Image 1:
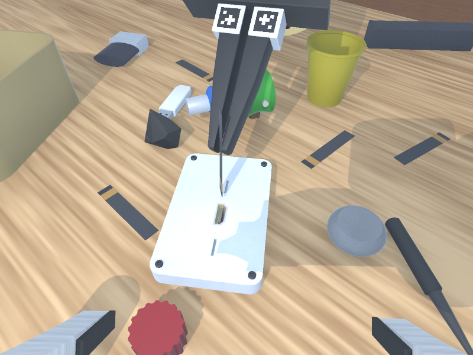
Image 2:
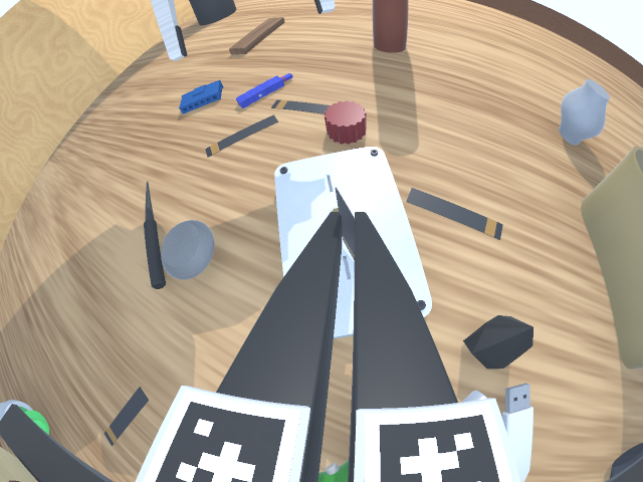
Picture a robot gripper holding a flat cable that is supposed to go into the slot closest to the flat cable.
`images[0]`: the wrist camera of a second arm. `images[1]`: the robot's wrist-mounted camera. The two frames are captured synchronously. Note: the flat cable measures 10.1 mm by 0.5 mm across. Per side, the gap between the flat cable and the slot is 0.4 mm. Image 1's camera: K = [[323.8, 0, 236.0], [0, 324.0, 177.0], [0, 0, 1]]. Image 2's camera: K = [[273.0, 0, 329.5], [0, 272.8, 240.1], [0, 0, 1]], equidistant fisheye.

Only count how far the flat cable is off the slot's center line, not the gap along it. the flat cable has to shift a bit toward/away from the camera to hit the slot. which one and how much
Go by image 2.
toward, 7.3 mm
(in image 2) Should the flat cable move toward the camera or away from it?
toward
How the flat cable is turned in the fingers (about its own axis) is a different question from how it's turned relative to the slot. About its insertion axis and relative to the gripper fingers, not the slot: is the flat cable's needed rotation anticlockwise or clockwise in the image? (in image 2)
clockwise
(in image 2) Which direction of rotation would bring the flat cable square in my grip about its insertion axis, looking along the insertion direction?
Clockwise
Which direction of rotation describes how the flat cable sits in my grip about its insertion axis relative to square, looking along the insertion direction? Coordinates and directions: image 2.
Counterclockwise
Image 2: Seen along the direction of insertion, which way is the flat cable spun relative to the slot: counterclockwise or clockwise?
It's spun counterclockwise.
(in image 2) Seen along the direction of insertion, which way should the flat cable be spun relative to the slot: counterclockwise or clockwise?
It should be spun clockwise.
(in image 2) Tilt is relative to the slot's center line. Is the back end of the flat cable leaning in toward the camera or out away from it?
toward
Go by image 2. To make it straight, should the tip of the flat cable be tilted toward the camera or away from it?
The tip should be tilted 10.3° toward the camera.
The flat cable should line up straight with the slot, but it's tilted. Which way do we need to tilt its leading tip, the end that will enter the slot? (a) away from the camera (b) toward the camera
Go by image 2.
b
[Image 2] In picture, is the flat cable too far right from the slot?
Yes
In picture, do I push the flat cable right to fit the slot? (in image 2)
No
